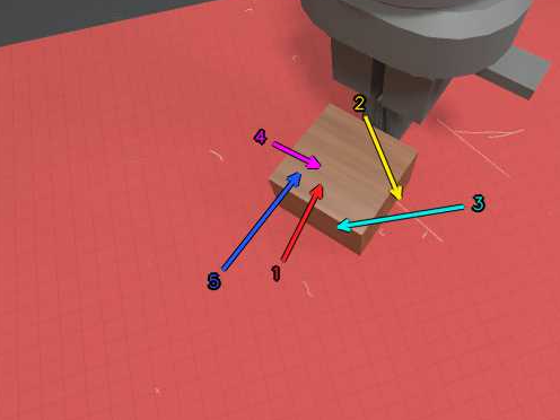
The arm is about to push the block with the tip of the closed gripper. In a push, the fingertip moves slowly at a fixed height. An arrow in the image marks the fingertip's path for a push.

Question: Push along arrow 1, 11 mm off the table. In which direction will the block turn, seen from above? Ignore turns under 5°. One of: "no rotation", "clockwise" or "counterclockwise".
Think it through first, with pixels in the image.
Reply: The push goes from (283, 260) to (320, 187).
In the image, it goes mostly up.
The center of mass is at (345, 180).
The push's line passes left of the center of mass.
Pushing up, left of the center of mass, turns it clockwise.
Answer: clockwise
